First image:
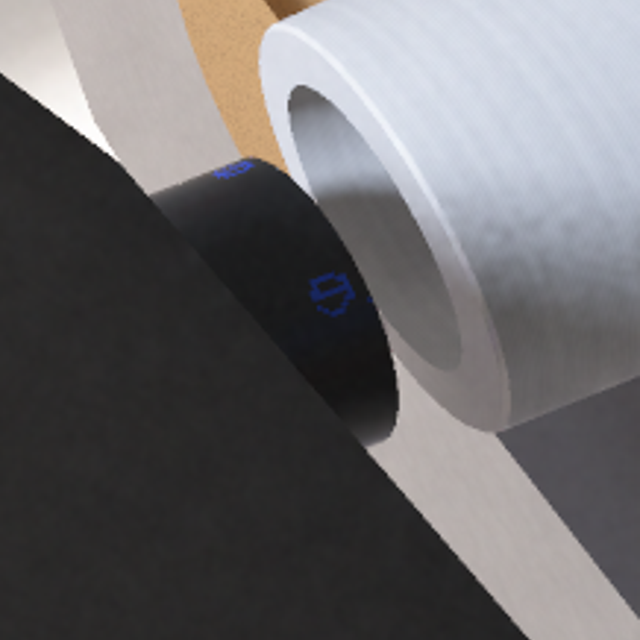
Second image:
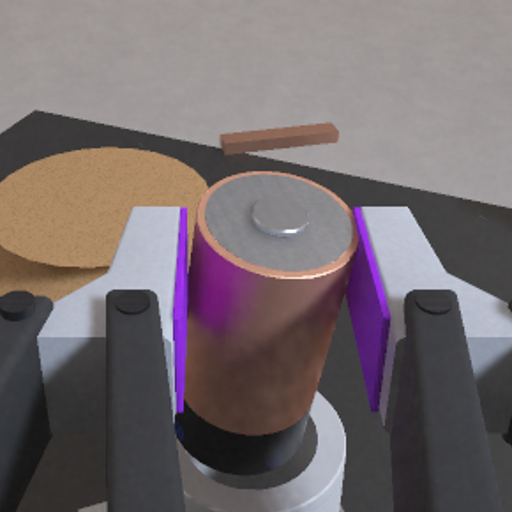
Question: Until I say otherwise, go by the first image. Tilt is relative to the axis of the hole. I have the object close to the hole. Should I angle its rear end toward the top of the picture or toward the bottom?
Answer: Bottom
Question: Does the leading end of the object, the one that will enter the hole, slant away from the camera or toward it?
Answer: away
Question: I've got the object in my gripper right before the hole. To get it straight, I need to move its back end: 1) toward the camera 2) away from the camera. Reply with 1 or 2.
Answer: 2
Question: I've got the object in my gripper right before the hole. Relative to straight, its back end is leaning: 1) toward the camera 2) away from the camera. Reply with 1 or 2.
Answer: 1
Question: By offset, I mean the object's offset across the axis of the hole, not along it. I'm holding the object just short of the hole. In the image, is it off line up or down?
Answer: down
